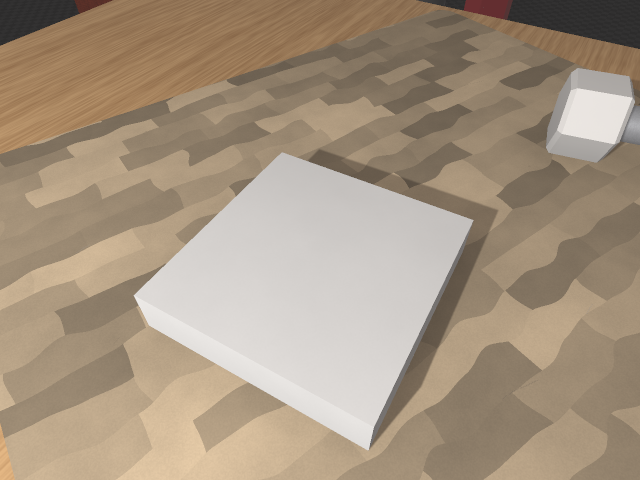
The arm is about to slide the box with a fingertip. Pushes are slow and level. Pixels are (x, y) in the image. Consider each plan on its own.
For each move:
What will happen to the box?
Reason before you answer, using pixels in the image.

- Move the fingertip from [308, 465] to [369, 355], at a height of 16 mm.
Center of mass: [316, 271]
Looking along the push, its line passes 46 mm right of the center of mass.
Pushing on the right turns it counterclockwise.
Answer: It slides, and turns counterclockwise by about 20° (seen from above).

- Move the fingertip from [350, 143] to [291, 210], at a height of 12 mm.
Center of mass: [316, 271]
Looking along the push, its line passes 36 mm right of the center of mass.
Pushing on the right turns it counterclockwise.
Answer: It slides, and turns counterclockwise by about 15° (seen from above).
